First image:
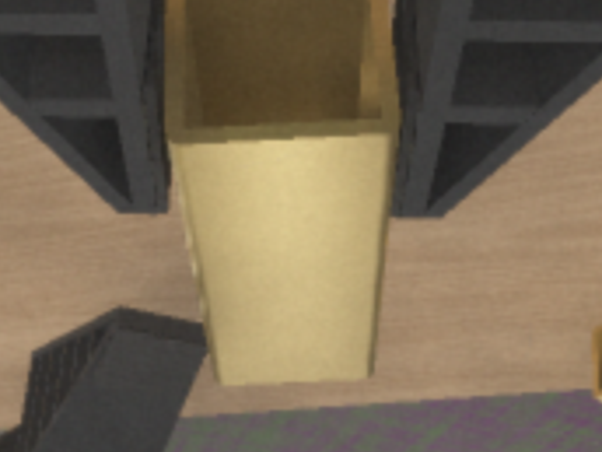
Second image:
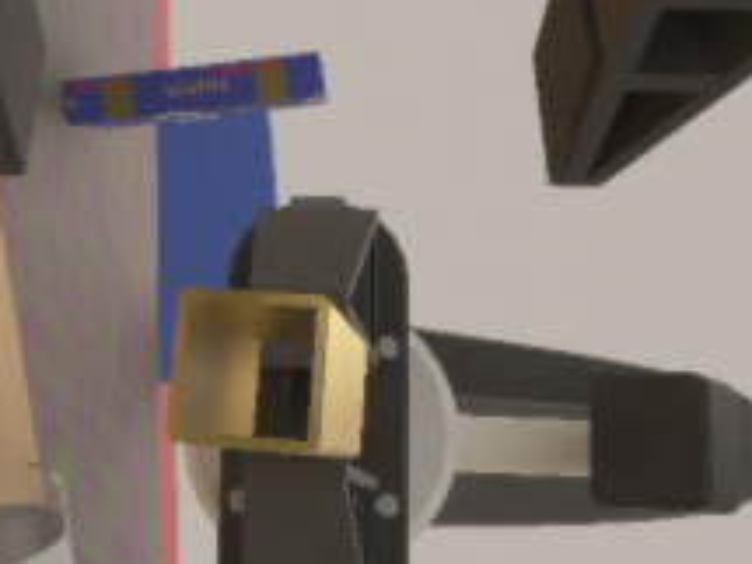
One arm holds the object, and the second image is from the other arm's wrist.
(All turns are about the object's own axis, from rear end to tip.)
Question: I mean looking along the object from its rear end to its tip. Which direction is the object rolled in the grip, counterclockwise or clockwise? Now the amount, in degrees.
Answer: 3° counterclockwise
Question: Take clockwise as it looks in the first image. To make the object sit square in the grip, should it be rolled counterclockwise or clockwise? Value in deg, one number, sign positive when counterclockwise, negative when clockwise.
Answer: -3
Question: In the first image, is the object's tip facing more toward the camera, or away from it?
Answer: Away
